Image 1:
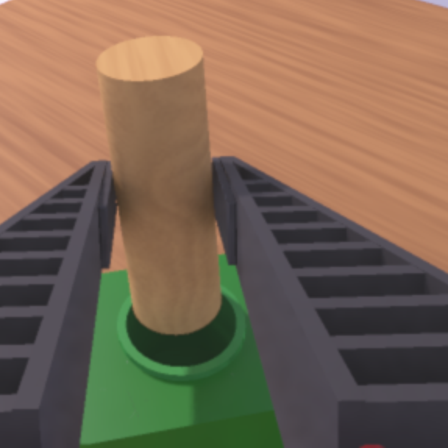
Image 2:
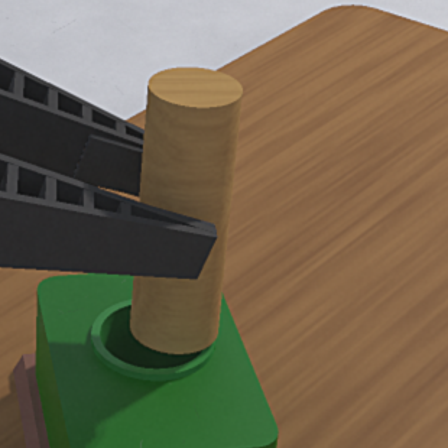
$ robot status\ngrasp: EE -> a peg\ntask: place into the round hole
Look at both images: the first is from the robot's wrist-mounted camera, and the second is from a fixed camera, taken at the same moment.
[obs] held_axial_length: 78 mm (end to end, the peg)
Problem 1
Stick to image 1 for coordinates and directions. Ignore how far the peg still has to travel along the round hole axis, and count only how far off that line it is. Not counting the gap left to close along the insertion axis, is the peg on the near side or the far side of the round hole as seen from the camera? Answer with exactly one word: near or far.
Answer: far
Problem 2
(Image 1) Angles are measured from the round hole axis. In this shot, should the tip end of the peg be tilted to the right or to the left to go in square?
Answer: It should be tilted to the left.
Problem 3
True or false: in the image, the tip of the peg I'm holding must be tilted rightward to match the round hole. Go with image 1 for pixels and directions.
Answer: False
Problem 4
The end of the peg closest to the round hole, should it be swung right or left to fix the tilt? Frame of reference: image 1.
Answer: It should be swung left.
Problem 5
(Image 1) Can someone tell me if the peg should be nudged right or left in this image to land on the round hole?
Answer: It should be nudged right.
